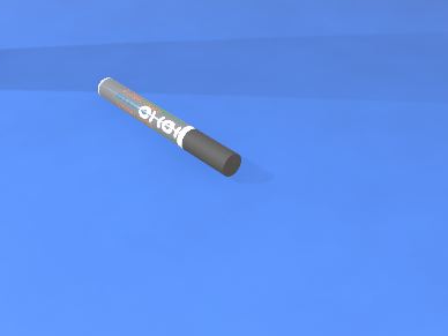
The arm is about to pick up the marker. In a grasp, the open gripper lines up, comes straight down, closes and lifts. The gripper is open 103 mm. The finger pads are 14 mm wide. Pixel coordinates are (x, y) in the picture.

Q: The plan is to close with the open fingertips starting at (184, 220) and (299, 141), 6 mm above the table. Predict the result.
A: The fingers miss it, and close on air.
